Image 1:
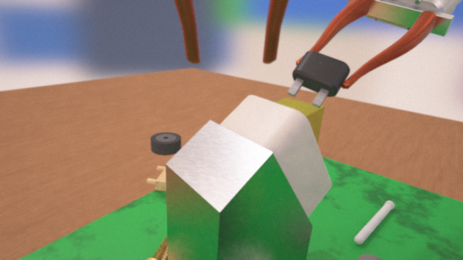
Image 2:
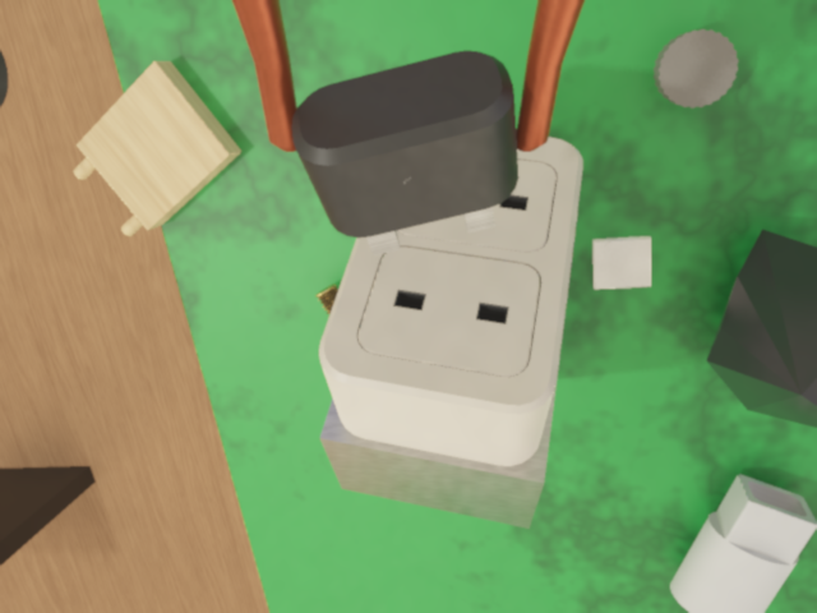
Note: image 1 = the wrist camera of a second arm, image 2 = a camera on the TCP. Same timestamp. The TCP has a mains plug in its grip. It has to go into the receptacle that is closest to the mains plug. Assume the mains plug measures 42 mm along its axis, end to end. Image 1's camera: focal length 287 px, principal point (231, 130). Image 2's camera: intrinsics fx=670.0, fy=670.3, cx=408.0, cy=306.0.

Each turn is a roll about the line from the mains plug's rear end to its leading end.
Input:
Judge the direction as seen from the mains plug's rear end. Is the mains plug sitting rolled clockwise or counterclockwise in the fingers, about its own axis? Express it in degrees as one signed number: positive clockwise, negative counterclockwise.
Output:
-9.2
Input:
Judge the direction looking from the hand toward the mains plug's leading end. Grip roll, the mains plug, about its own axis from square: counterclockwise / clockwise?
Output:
counterclockwise
